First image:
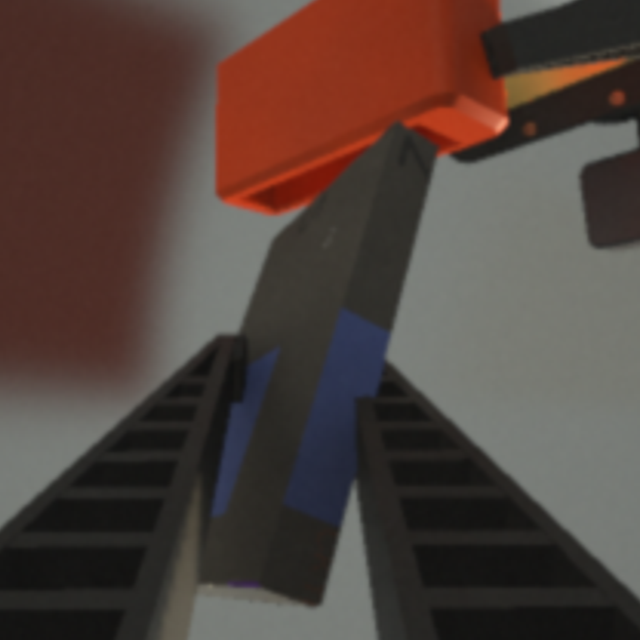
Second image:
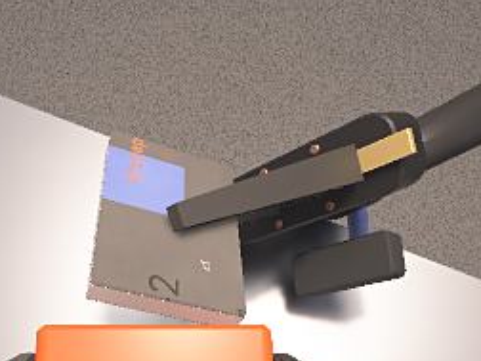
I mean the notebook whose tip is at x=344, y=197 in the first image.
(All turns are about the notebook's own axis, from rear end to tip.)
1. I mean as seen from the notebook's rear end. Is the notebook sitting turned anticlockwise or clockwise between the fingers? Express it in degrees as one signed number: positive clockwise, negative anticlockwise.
27
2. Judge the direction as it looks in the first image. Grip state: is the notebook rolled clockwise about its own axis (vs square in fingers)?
yes
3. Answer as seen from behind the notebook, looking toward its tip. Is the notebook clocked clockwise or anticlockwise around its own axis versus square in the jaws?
clockwise
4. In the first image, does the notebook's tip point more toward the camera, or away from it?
away
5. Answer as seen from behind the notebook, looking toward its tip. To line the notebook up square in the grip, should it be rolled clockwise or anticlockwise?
anticlockwise
